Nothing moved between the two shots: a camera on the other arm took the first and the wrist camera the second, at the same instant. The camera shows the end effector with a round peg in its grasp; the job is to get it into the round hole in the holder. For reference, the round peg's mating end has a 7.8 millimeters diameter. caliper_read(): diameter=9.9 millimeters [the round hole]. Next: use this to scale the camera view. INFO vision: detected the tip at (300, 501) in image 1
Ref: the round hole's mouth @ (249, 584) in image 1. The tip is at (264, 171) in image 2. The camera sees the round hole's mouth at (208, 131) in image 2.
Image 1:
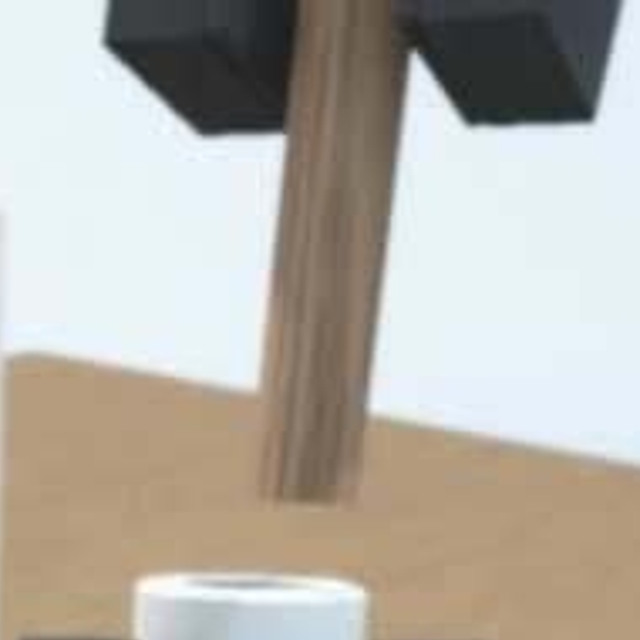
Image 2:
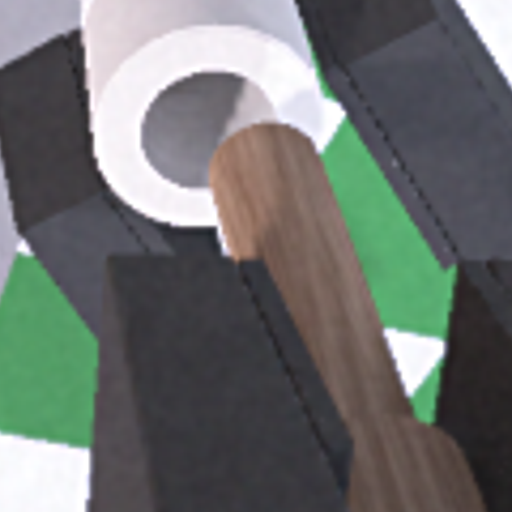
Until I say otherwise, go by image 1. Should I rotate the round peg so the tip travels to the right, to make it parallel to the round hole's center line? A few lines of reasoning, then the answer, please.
Tip at (300, 501)
30 mm back along its center line: (351, 62)
If it were straight, that would be at (330, 63)
The difference has a component of 21.7 px to the right
At about 15.04 px/mm, that's 21.7 / 15.04 = 1.4 mm
Its back end leans asin(1.4 / 30) = 3° that way, so its tip points to the left
Answer: Yes
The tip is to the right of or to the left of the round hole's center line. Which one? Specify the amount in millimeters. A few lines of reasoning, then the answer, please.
Tip at (300, 501), round hole at (249, 584)
Gap along the axis ≈ 6.3 mm
Pushed straight in, it lands at (294, 587)
Its miss has a component of 44.9 px to the right
Scale that way ≈ 13.93 px/mm
Offset = 44.9 / 13.93 = 3.2 mm
Answer: Right, 3.2 mm
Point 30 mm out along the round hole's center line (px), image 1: (276, 160)
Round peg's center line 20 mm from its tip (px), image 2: (314, 326)
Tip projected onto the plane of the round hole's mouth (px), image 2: (255, 128)
